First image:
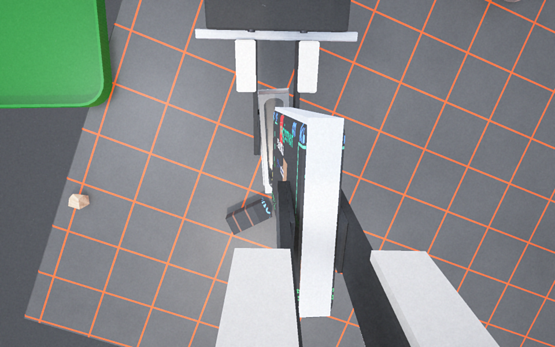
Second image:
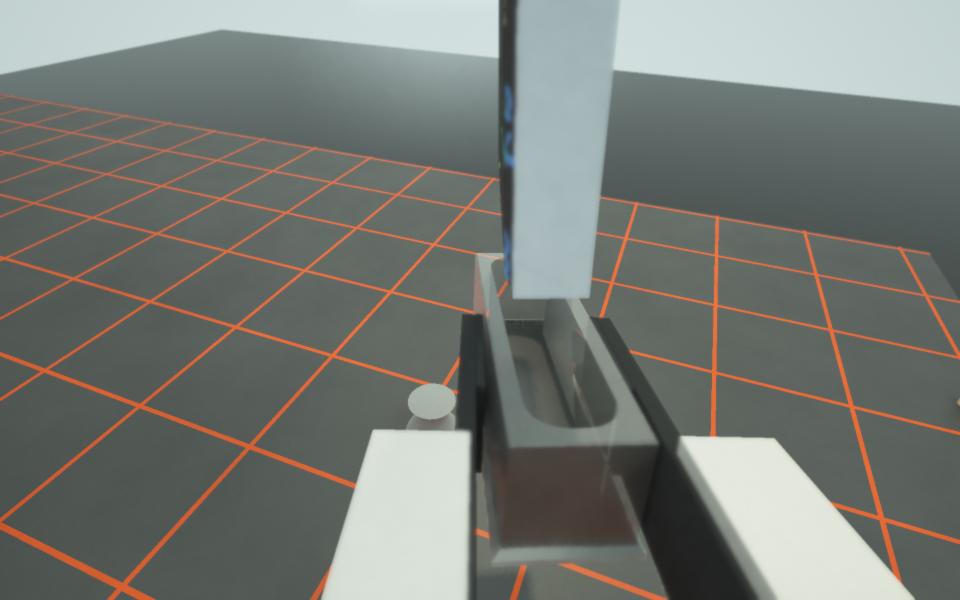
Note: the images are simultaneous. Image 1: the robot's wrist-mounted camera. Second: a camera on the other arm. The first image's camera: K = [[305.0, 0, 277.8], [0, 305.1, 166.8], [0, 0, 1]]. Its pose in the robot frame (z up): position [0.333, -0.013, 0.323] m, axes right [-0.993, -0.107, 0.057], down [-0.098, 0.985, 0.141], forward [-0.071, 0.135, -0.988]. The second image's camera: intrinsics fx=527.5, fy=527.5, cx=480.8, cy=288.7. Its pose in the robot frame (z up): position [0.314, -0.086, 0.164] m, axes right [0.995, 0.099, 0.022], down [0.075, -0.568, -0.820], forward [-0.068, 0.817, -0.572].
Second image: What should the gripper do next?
Swing the held notebook's tail end 2° to the right and 6° further from the camera, pivoting on its tip. Twist it 5° anticlockwise, as seen from its tail end. Move the held notebook 3.2 mm to the right and 2.1 mm nearer to the camera. Then push it straight in.
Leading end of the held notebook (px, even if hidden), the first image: (281, 157)
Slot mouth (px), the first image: (276, 145)
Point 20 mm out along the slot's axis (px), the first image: (277, 152)
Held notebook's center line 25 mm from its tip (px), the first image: (286, 165)
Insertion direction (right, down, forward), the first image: [-0.04, -0.31, 0.95]
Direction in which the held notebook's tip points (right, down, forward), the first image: [-0.09, -0.22, 0.97]
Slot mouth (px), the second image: (539, 318)
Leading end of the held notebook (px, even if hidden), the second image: (533, 208)
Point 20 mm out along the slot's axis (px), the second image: (548, 226)
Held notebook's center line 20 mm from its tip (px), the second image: (537, 101)
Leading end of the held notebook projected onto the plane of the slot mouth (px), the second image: (524, 312)
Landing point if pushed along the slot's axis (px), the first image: (280, 148)
